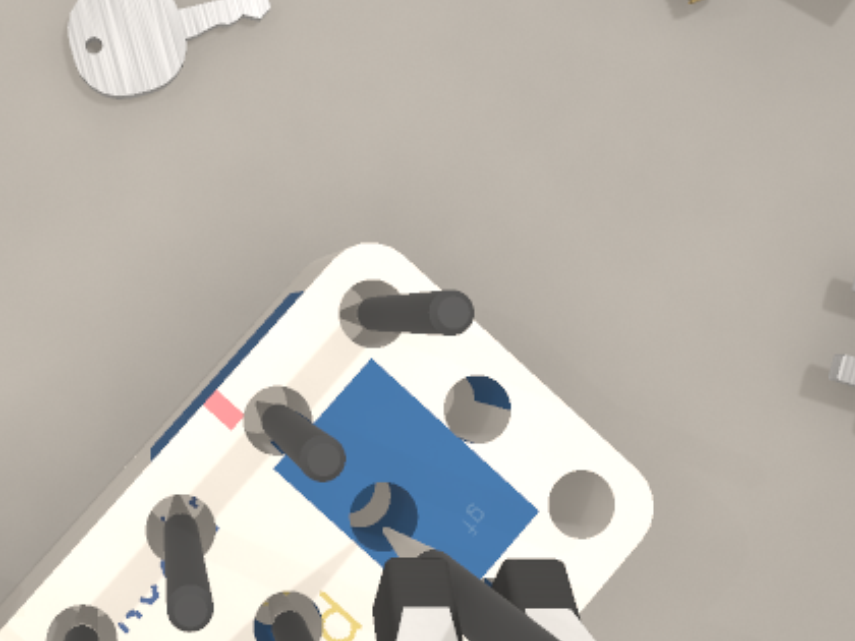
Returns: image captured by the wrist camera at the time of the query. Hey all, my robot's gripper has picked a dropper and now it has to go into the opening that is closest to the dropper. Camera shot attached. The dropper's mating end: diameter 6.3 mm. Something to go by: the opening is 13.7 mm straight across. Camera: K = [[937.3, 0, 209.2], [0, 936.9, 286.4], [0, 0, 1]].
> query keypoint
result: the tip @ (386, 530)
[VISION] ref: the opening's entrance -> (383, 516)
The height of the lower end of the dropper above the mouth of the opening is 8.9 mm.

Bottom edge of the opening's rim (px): (384, 551)
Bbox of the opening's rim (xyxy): [349, 482, 417, 551]
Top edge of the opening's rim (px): (383, 482)
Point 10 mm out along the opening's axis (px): (396, 528)
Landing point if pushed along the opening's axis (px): (374, 520)
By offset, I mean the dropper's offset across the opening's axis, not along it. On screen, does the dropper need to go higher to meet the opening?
Yes
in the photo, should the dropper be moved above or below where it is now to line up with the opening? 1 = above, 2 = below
1
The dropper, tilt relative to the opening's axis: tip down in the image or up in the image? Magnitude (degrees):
3.2 deg down
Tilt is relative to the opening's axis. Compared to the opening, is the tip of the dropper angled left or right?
Right.
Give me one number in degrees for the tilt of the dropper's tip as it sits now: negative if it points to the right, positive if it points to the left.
-3.1°
